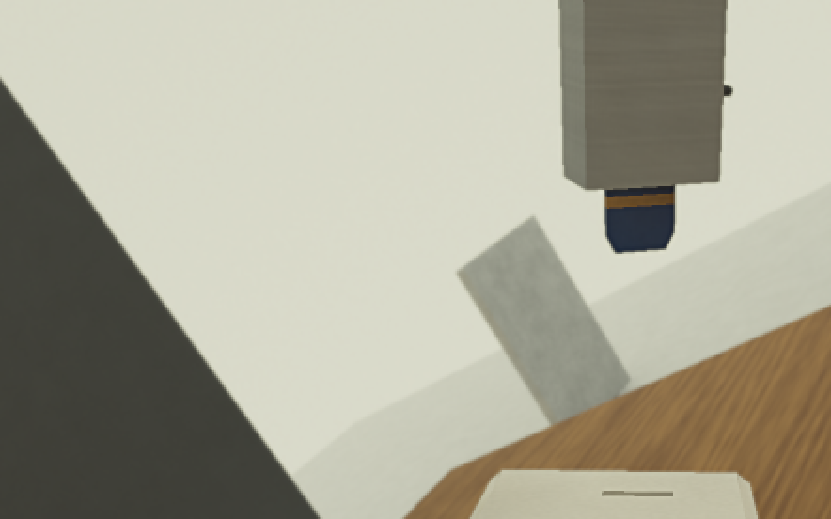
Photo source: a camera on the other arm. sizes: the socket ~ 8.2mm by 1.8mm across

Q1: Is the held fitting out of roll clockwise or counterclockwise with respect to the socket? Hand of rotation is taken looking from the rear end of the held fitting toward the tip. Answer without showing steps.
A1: counterclockwise

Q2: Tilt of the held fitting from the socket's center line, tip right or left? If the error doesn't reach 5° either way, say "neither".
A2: neither

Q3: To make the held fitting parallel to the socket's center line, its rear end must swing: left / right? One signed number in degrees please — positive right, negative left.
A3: 0

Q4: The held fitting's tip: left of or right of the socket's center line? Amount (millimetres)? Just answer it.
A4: 0.0 mm

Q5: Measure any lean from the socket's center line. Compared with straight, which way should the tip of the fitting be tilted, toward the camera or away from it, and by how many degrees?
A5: Toward the camera, 8°

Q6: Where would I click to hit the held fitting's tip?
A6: (639, 251)

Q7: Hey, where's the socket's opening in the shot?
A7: (637, 493)

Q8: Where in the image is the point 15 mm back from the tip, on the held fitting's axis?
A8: (640, 104)

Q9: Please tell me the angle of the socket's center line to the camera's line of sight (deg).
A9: 73

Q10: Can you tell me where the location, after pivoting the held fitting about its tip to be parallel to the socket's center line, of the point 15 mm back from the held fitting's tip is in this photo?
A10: (640, 103)

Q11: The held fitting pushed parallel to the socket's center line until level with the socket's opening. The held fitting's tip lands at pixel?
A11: (637, 489)

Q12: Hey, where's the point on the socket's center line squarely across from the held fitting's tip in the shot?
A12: (639, 252)
